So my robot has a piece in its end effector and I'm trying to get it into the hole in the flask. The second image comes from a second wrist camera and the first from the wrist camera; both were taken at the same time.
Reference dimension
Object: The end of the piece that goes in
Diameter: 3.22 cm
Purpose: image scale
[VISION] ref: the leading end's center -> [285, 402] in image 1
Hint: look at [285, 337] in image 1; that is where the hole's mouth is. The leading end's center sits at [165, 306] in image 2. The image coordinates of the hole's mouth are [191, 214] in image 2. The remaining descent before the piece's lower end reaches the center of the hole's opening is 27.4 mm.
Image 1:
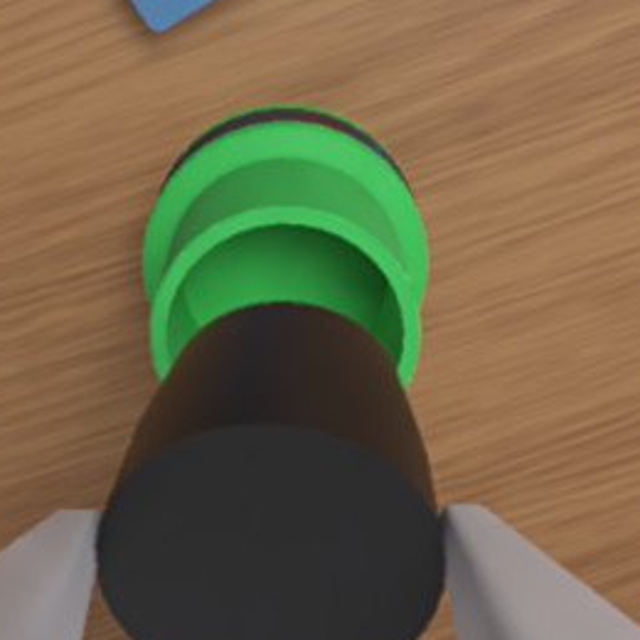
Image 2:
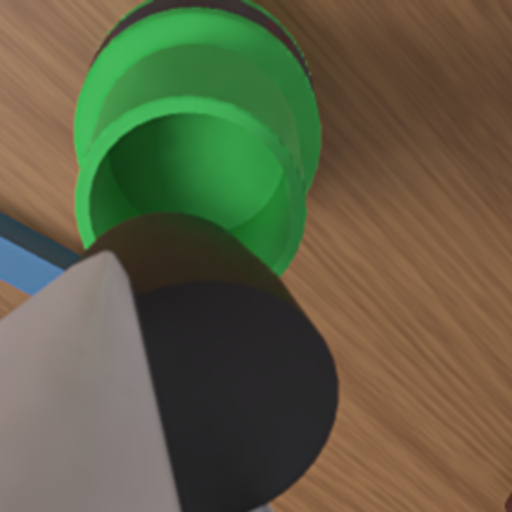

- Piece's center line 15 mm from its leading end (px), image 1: [277, 485]
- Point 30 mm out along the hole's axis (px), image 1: [285, 434]
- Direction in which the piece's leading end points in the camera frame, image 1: [0.03, -0.44, 0.90]
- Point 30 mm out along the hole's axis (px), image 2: [182, 308]
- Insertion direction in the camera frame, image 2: [0.00, -0.61, 0.79]
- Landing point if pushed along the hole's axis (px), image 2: [175, 221]
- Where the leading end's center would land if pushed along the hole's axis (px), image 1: [285, 318]
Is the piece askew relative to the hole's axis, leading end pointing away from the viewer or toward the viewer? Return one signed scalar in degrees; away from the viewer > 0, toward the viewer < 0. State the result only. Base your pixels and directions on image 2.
3.5
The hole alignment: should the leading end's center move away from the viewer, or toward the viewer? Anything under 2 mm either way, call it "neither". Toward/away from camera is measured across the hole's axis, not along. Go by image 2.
neither
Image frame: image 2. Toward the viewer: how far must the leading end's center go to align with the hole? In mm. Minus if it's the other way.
1.5
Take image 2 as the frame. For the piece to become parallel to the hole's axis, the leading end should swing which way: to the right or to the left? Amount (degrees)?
10.9° right
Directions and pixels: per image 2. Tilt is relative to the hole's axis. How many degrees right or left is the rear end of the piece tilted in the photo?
10.9° right.
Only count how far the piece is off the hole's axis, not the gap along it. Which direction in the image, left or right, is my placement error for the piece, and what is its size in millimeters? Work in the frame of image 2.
Left, 2.4 mm
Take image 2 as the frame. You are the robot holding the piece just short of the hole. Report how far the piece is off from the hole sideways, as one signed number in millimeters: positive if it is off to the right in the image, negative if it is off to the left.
-2.4 mm
